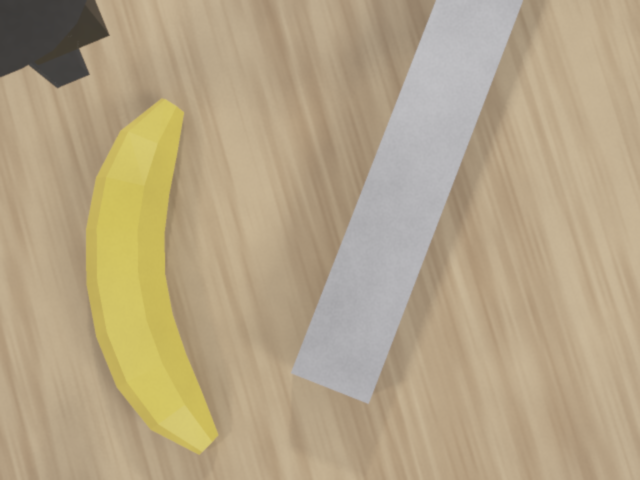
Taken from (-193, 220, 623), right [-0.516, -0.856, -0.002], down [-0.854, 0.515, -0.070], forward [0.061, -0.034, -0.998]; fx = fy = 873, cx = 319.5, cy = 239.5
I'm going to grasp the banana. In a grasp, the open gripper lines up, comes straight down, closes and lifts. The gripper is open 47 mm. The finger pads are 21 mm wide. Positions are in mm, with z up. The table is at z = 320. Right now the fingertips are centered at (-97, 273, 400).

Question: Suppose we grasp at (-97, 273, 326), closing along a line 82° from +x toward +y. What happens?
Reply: A finger hits the banana on the way in.
